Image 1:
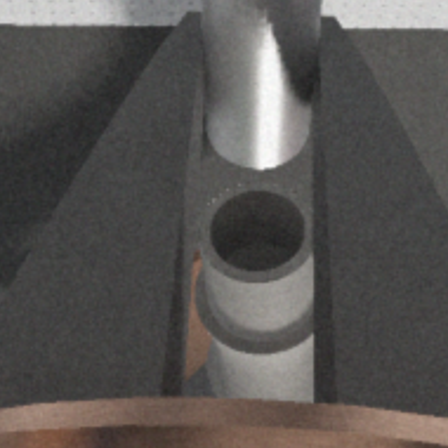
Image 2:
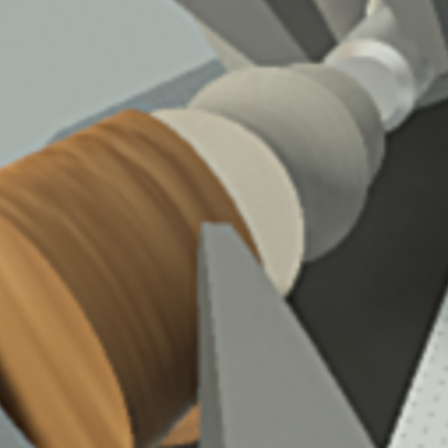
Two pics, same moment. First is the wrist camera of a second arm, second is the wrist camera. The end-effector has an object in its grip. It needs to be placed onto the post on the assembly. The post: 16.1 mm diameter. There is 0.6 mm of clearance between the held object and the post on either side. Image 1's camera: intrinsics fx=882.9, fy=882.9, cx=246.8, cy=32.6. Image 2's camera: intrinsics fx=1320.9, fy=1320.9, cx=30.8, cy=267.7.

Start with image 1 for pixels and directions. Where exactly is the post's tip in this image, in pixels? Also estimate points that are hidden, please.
(257, 131)
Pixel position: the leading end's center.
(257, 229)
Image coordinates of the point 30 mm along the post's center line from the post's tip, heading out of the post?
(254, 226)
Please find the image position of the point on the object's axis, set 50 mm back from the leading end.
(268, 362)
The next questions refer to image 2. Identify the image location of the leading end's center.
(309, 137)
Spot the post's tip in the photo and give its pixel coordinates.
(361, 91)
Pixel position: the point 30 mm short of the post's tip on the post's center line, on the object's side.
(308, 153)
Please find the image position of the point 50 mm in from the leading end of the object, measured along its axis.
(184, 228)
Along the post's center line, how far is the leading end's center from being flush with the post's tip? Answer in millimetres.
28.0 mm
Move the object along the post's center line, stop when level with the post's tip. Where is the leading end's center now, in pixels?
(359, 81)
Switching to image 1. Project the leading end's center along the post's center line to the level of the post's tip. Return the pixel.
(260, 140)
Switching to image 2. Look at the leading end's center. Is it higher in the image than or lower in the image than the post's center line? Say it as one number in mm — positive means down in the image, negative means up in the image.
-1.7
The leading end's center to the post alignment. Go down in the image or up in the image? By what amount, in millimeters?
Down, 1.7 mm
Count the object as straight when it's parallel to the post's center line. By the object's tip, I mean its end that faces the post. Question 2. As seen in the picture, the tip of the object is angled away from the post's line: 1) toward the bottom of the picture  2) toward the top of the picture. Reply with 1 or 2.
1
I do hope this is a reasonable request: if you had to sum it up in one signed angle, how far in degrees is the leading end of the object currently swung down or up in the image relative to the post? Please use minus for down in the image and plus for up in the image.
-7°
